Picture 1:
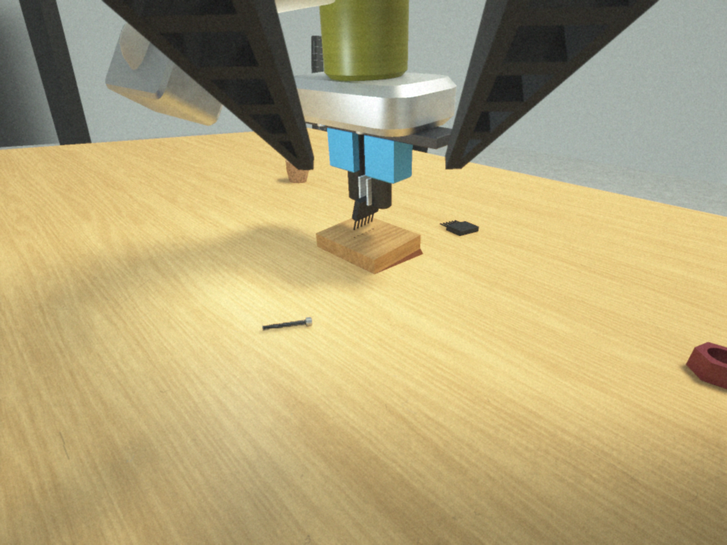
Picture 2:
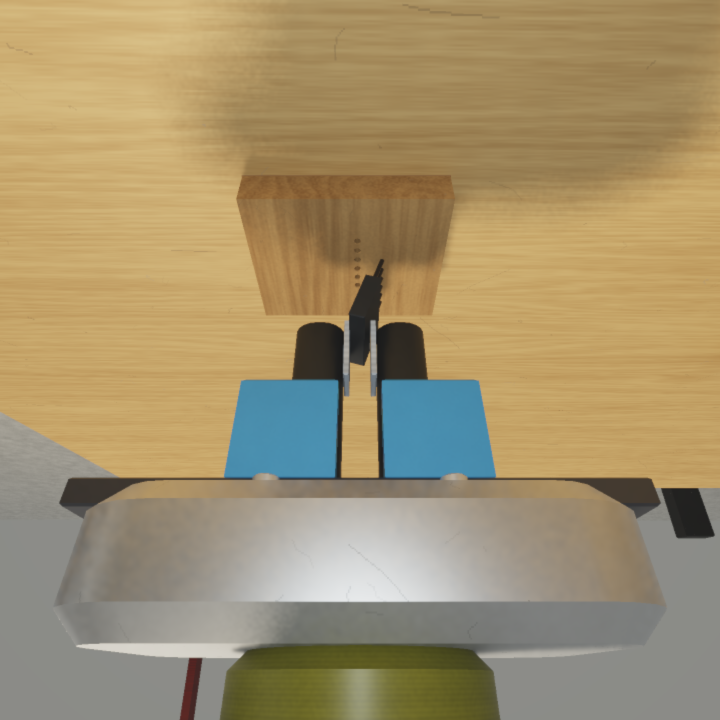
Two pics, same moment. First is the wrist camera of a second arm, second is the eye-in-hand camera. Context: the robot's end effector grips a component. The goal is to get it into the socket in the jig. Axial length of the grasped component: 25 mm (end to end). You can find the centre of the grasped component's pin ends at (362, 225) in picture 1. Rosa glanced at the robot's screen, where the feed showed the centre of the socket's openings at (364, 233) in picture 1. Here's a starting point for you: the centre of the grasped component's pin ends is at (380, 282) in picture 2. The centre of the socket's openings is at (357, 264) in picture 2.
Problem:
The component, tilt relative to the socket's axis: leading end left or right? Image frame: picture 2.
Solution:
Right
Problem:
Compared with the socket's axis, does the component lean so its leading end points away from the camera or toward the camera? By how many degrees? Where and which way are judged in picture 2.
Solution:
Away, 1°
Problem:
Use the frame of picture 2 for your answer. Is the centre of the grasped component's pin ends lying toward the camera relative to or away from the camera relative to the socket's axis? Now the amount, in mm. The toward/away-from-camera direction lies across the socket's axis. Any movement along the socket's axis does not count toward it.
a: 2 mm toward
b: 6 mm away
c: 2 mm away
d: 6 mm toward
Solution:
b
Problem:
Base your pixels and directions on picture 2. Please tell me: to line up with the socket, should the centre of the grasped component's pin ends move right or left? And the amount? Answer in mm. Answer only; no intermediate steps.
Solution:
Left, 7 mm
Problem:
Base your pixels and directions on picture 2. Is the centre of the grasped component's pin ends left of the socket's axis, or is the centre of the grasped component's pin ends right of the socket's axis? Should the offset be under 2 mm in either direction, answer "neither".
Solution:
Right
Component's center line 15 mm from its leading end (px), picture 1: (366, 208)
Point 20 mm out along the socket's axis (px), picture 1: (363, 206)
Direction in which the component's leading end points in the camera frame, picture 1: [-0.17, 0.69, 0.70]
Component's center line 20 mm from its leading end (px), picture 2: (361, 329)
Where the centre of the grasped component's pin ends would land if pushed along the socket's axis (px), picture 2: (380, 278)
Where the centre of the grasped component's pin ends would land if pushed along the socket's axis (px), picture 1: (362, 227)
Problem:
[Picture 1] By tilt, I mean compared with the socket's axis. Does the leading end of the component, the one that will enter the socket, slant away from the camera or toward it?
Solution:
away
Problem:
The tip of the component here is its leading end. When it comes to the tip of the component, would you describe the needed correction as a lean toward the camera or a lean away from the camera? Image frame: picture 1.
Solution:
Toward
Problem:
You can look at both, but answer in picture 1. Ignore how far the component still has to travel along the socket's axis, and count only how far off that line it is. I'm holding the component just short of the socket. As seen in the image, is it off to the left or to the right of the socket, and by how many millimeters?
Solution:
To the left, 1 mm
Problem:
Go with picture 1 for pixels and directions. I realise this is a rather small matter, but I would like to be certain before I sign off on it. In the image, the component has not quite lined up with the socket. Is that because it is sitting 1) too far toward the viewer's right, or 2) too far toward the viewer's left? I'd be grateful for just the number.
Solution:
2
